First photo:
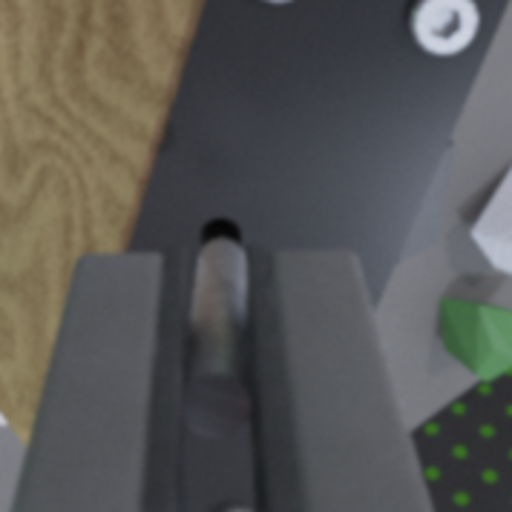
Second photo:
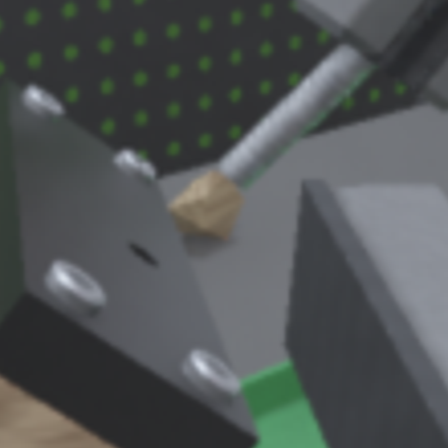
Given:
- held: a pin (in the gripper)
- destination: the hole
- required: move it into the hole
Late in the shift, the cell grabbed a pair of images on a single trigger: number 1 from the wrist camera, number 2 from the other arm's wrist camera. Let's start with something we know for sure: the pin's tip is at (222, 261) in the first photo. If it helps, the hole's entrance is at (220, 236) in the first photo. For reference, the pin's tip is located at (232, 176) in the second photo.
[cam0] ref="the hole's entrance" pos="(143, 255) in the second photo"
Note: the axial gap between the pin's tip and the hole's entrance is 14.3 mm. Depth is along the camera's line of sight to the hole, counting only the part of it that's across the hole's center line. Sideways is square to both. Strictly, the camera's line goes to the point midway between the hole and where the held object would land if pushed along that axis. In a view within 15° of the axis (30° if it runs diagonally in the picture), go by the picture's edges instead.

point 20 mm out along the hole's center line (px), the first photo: (223, 326)
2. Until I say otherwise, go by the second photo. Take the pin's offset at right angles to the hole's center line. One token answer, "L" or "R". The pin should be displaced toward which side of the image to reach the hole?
L
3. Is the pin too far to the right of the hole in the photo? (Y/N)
Y
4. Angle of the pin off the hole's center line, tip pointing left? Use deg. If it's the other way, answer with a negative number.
7.0
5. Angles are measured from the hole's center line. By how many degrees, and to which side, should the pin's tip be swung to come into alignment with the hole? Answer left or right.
7.0 degrees, right
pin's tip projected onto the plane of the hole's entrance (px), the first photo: (220, 204)
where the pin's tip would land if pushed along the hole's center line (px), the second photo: (155, 271)
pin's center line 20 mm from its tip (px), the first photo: (218, 332)
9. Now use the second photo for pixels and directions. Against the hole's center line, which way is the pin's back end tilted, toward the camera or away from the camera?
toward
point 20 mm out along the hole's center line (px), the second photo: (251, 121)
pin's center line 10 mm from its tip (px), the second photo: (297, 114)
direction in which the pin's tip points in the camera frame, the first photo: [0.03, -0.25, 0.97]
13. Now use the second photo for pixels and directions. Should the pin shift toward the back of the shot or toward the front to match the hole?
Toward the back
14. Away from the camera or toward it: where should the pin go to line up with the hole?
Away from it
